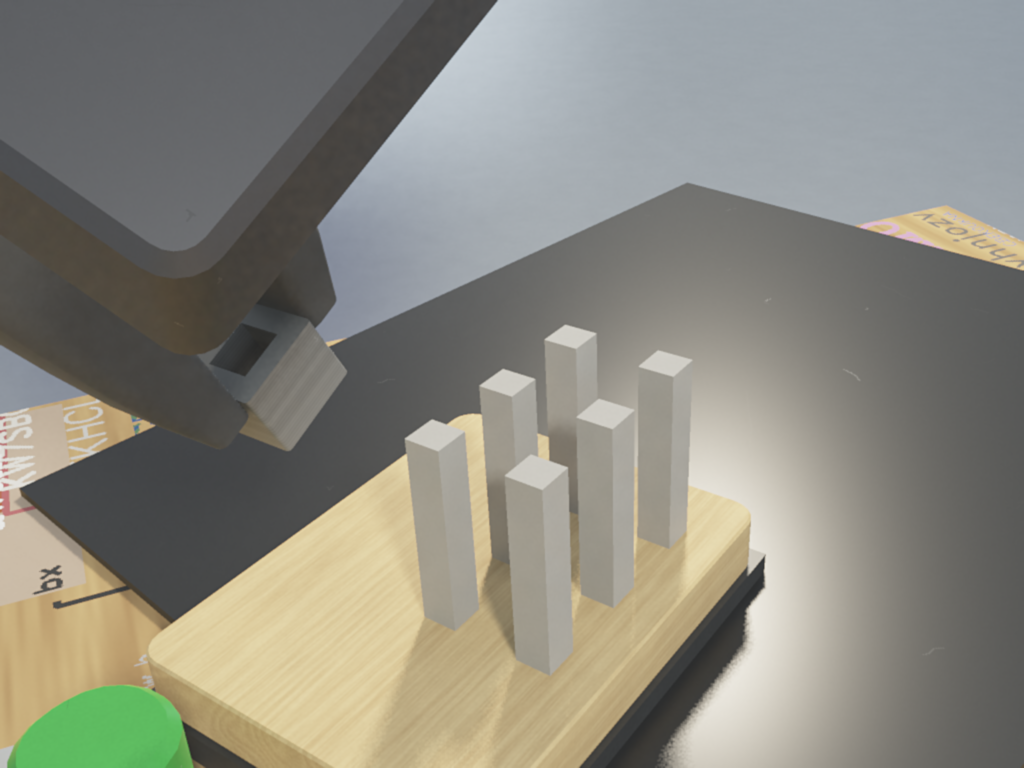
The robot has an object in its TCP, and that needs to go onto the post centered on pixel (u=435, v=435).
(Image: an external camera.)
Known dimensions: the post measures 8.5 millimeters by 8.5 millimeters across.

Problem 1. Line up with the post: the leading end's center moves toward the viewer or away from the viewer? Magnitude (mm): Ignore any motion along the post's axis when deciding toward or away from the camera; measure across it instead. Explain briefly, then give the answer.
Leading end at (284, 399), post at (435, 435)
Gap along the axis ≈ 16.1 mm
Pushed straight on, it lands at (296, 471)
Its miss has a component of 17.3 px toward the viewer
Scale that way ≈ 2.75 px/mm
Offset = 17.3 / 2.75 = 6.3 mm
Final answer: Away, 6.3 mm
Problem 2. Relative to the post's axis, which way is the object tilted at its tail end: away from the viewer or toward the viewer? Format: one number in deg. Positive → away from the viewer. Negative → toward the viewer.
-18
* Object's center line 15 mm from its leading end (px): (243, 349)
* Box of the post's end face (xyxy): [404, 419, 465, 451]
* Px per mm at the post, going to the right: 5.0
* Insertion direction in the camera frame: [0.05, 0.87, 0.50]
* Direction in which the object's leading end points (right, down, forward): [0.35, 0.59, 0.73]
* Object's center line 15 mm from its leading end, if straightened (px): (272, 326)
